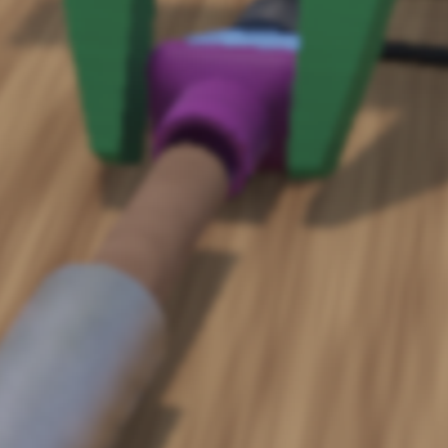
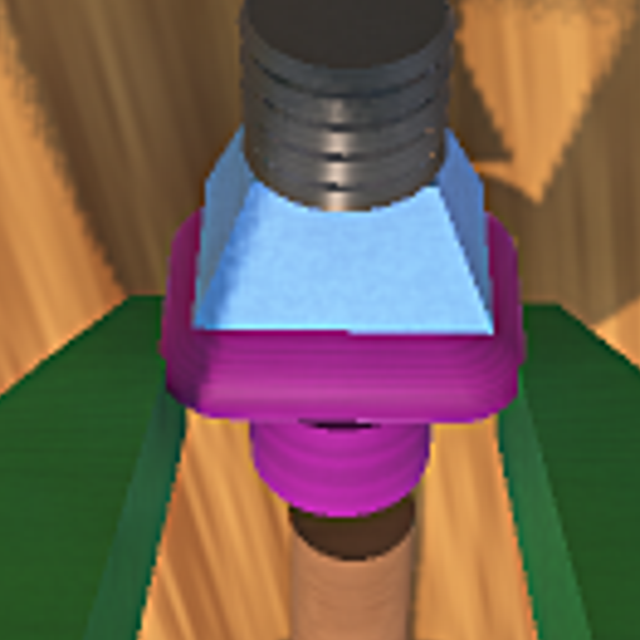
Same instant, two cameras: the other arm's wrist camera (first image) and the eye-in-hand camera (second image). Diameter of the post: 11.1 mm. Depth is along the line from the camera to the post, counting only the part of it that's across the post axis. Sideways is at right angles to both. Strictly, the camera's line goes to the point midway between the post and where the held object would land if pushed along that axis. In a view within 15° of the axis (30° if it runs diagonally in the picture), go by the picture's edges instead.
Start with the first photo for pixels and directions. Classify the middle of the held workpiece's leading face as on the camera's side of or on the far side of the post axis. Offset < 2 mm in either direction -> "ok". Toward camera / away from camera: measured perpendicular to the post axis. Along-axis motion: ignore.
ok
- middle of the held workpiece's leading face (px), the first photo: (200,159)
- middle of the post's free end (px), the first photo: (191,180)
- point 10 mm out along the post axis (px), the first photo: (211,147)
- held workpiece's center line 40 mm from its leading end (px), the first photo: (273,45)
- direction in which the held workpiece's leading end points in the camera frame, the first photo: [-0.25, 0.40, -0.88]
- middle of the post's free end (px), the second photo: (352,507)
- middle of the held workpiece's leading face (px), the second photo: (340,443)
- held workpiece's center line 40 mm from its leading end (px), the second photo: (346,81)
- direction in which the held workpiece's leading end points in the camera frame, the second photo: [0.00, 0.76, 0.65]
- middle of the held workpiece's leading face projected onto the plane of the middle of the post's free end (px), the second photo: (339,499)
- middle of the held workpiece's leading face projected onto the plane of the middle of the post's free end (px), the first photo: (184,184)

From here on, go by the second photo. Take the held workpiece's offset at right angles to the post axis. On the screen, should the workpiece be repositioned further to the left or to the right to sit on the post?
It should be repositioned further to the right.

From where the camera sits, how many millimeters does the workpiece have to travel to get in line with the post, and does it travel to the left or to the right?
1 mm, to the right
